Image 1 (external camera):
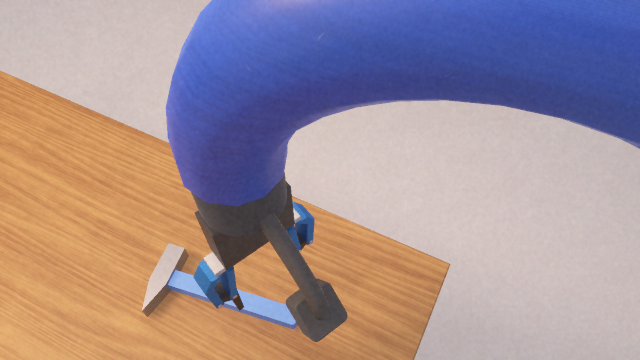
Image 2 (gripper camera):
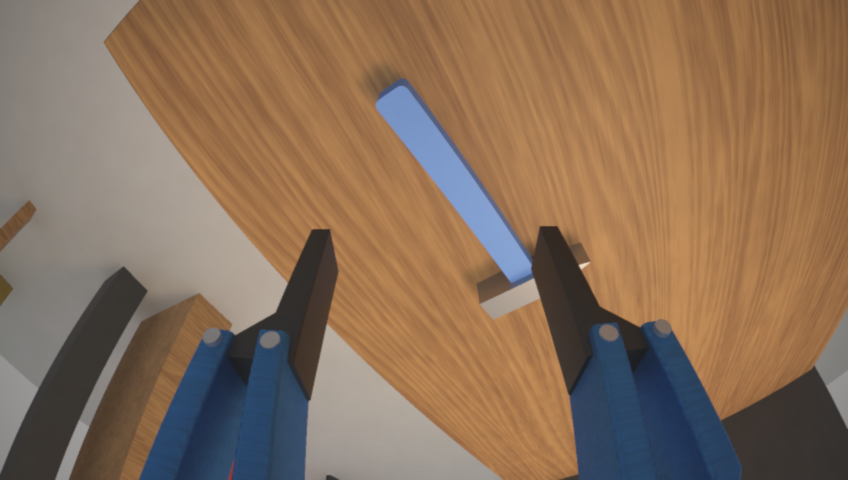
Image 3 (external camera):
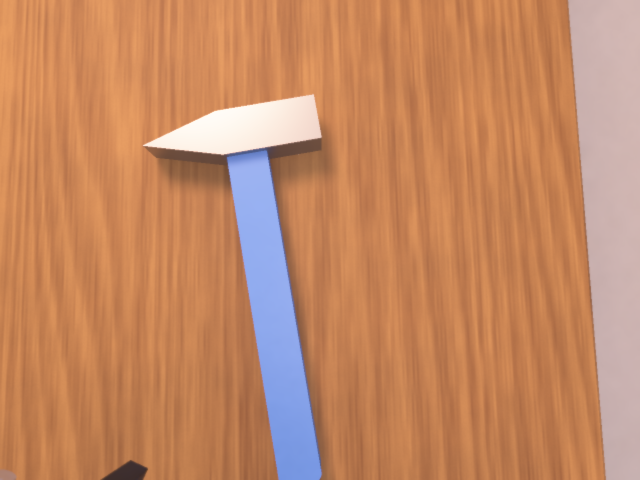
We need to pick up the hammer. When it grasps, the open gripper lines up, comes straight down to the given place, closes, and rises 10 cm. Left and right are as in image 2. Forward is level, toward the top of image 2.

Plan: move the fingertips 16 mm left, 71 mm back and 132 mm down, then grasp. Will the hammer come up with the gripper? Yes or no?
No
